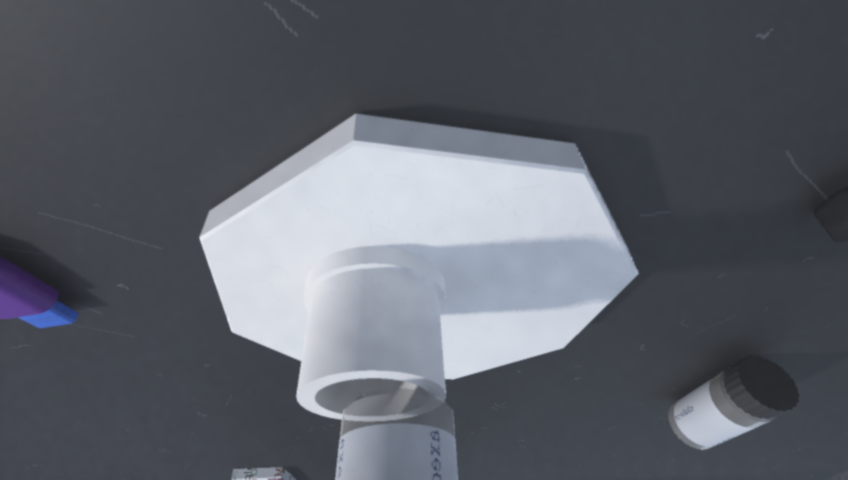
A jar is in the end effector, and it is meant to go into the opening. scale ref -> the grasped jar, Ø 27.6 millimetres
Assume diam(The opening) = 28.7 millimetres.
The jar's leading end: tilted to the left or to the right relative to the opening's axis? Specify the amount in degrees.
Right, 1°
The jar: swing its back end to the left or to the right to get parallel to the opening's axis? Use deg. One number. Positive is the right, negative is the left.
1
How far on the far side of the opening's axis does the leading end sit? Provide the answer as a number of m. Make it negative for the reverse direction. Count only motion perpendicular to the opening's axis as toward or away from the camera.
0.0009
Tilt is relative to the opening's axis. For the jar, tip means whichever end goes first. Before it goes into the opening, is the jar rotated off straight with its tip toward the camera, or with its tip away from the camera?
It's rotated with its tip away from the camera.
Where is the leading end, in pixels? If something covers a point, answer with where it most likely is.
[398, 406]
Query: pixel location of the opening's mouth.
[372, 399]
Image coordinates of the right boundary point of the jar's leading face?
[444, 407]
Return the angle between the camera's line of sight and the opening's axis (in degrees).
72°
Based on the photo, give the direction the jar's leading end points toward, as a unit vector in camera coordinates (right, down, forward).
[-0.02, -0.75, 0.66]
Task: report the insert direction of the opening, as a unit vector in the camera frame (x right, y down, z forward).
[-0.04, -0.78, 0.63]
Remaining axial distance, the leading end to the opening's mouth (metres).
0.0017 m
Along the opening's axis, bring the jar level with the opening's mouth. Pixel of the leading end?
[398, 400]
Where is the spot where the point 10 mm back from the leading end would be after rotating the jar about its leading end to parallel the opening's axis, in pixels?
[398, 449]
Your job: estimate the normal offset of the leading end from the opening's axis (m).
0.0067 m
